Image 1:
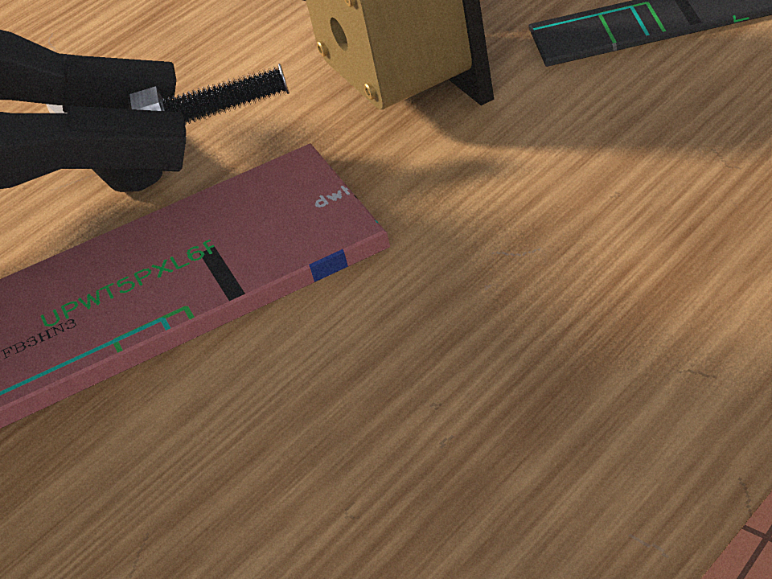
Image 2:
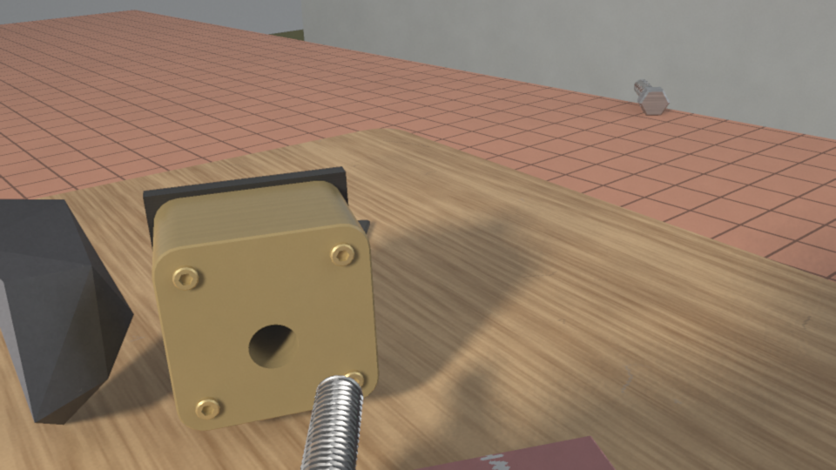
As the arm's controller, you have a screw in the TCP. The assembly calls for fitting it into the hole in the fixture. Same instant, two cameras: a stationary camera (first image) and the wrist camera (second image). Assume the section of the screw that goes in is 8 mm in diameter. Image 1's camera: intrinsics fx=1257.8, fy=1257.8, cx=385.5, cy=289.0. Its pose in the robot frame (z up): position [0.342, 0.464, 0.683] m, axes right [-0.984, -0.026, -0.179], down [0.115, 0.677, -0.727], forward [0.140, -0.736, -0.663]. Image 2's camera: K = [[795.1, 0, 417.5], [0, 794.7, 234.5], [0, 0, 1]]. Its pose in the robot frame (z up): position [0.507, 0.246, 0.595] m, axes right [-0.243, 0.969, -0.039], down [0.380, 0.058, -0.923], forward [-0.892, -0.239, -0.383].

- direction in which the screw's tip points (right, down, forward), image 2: [0.00, -0.41, 0.91]
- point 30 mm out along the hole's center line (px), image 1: (233, 81)

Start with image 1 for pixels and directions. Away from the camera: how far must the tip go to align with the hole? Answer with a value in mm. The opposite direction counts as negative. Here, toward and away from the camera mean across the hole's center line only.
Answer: 7
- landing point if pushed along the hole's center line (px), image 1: (354, 47)
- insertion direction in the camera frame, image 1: [0.86, -0.44, 0.25]
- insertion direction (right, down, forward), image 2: [-0.28, -0.36, 0.89]
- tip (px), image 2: (339, 394)

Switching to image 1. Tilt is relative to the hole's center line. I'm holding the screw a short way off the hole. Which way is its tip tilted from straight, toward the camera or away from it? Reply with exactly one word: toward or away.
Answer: toward

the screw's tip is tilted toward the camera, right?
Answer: yes
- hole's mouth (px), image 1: (339, 34)
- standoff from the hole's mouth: 20 mm
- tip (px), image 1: (285, 78)
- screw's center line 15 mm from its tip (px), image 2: (330, 454)
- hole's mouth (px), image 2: (273, 346)

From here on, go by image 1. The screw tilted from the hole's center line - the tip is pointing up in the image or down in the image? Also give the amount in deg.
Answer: down, 7.2 degrees
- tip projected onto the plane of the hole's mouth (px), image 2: (319, 338)
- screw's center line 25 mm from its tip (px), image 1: (187, 108)
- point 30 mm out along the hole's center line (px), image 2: (297, 443)
